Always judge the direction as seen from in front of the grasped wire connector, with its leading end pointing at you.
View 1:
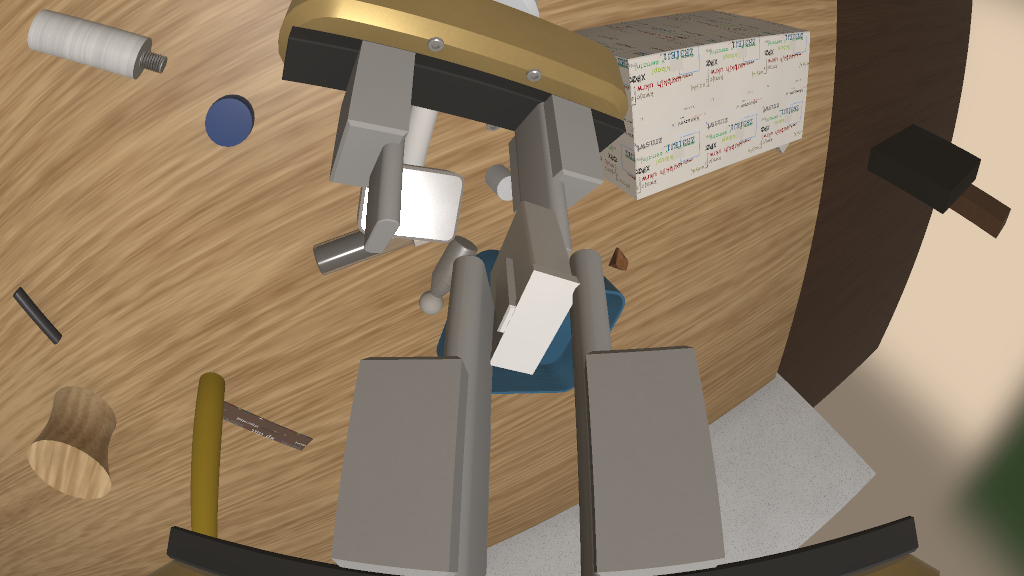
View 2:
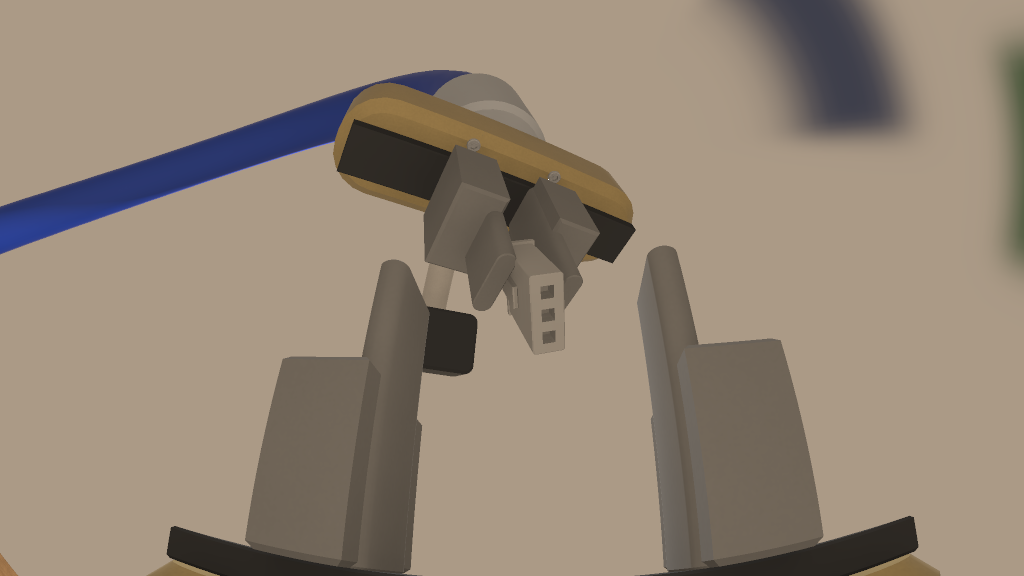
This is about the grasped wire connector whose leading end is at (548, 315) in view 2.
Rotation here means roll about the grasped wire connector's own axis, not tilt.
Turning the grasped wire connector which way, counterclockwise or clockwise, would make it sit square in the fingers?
Clockwise
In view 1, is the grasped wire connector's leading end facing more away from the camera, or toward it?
Away
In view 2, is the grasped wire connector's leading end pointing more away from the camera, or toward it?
Toward
